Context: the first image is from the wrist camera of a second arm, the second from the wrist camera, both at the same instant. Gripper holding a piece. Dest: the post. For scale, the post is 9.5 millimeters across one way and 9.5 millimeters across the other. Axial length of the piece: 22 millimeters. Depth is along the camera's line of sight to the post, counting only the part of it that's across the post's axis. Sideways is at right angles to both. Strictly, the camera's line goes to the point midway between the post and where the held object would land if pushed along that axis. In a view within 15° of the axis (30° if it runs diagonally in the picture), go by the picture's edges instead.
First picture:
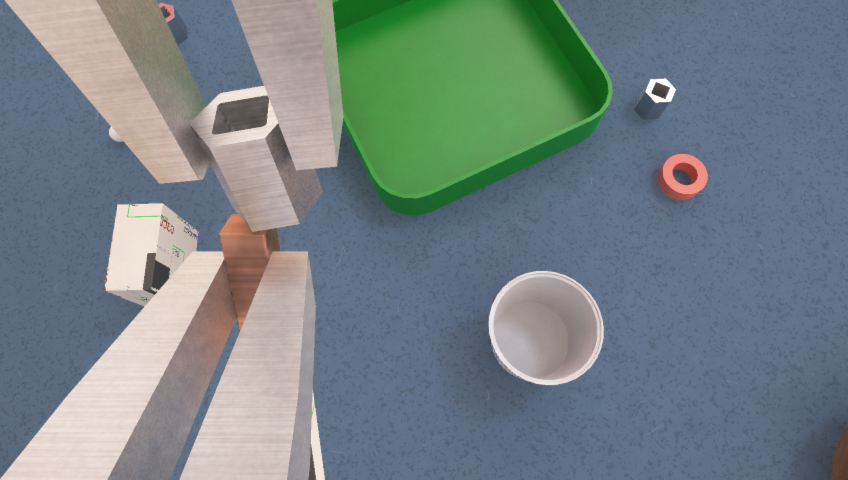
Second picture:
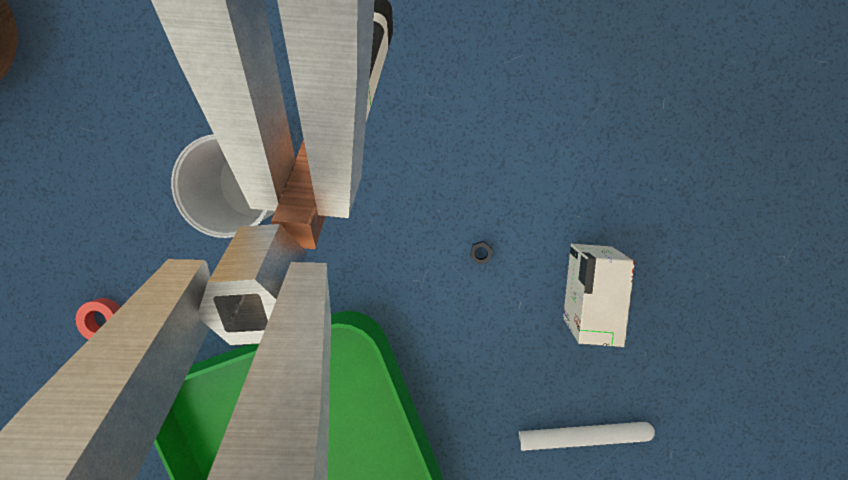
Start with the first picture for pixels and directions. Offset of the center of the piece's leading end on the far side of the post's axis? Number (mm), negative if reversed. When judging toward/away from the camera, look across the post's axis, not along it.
1.8
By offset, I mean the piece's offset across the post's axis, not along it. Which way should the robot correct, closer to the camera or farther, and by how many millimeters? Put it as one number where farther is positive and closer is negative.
-1.8 mm
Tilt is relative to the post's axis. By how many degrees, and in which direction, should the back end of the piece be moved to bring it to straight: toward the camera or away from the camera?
16°, away from the camera
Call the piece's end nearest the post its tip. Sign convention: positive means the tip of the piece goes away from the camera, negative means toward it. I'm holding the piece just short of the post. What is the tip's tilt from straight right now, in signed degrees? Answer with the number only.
16
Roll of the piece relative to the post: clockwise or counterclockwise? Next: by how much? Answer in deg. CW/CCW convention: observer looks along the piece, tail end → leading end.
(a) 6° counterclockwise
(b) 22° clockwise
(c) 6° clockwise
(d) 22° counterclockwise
a
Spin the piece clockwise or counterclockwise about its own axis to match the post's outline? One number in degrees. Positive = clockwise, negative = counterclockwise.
6
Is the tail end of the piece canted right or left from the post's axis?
left
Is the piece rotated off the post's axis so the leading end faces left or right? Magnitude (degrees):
12° right
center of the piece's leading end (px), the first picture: (278, 200)
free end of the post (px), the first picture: (247, 224)
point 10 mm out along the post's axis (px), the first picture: (240, 180)
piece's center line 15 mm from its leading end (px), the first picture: (254, 145)
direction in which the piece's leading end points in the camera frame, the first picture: [0.11, 0.66, 0.75]
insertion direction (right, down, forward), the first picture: [0.00, 0.87, 0.49]
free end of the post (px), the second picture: (293, 235)
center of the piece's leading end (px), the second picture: (268, 254)
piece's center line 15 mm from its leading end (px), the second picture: (251, 292)
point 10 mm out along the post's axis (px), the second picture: (281, 268)
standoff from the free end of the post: 3.7 mm
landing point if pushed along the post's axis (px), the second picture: (272, 242)
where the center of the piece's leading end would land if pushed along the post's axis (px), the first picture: (280, 215)
